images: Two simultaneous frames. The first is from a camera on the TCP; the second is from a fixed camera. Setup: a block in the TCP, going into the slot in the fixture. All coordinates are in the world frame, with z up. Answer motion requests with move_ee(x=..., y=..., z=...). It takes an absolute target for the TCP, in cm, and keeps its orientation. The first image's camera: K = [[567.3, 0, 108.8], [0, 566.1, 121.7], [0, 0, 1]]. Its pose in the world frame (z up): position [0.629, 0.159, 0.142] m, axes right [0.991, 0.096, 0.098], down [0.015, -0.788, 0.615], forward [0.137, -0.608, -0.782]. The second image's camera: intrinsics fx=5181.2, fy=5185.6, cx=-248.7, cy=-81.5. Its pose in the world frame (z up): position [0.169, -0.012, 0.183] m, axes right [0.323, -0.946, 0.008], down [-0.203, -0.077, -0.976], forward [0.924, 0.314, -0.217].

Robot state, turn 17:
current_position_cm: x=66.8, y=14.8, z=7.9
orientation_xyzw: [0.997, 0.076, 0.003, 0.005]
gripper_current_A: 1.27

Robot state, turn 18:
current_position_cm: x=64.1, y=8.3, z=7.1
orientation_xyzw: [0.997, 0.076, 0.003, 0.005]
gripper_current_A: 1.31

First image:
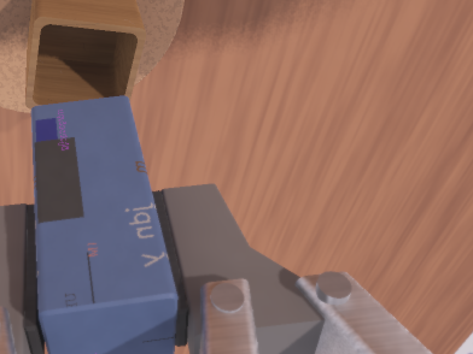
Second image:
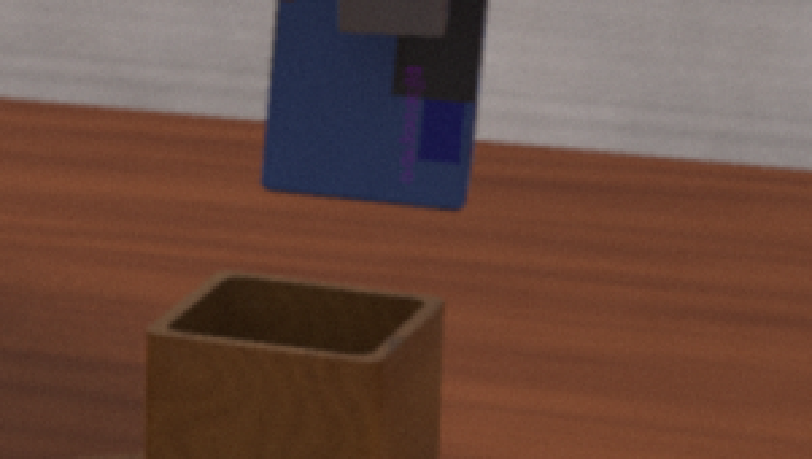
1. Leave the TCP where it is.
move_ee(x=64.1, y=8.3, z=7.1)
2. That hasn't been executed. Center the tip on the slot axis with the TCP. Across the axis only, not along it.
move_ee(x=64.2, y=9.0, z=7.1)
